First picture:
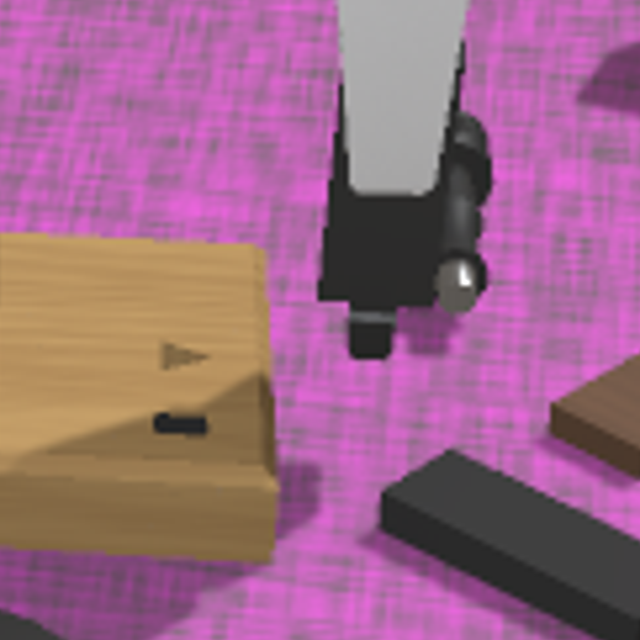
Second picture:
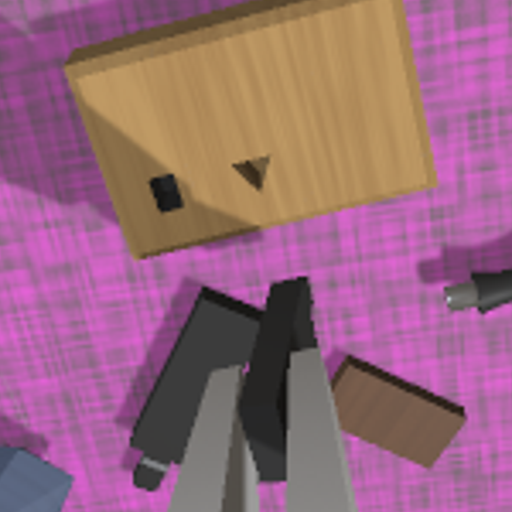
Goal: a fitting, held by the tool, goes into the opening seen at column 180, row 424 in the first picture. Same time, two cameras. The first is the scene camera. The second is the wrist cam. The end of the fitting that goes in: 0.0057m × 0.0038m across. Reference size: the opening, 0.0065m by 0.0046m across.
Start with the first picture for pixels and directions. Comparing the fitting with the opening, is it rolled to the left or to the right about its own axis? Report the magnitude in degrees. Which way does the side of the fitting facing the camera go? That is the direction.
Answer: 3° left
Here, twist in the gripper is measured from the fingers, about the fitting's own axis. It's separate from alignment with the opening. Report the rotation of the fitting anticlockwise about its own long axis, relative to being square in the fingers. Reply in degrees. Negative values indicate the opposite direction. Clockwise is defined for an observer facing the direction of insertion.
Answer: -3
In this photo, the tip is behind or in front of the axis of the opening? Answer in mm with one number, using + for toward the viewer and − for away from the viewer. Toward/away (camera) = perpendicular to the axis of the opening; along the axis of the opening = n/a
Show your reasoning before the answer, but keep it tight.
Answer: The first picture: tip at [368, 352], opening at [180, 424]
The second picture: tip at [301, 287], opening at [166, 193]
Let g be the gap along the axis, d the offset away from the first picture's camera, and s the offset to the right in the first picture
s ≈ 21.8 mm
In the first picture it looks 10.8 mm out along the axis: 0.84 g + 0.54 d - 0.01 s = 10.8
In the second picture it looks 27.0 mm across the axis (right is positive): 0.92 d + 0.4 s = 27.0
Solving: g = 0.3 mm, d = 19.9 mm
Final answer: -19.9
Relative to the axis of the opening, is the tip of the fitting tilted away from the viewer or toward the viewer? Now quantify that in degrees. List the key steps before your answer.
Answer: If it were straight, the fitting would be seen about 58° from end-on
It's seen about 50° from end-on
Its back end leans 58 - 50 = 8° toward the viewer, so its tip points away from the viewer
Final answer: 8° away
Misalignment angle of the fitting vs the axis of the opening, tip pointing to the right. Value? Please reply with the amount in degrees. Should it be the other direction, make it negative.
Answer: -1
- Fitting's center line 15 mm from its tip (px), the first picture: [379, 259]
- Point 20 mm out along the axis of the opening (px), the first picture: [191, 284]
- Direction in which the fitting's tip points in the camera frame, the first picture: [0.05, 0.79, 0.61]
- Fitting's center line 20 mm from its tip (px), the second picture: [288, 345]
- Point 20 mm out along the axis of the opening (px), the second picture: [156, 241]
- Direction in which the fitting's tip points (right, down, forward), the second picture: [0.13, -0.55, 0.83]
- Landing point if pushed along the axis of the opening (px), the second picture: [301, 286]
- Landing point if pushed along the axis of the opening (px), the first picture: [367, 355]
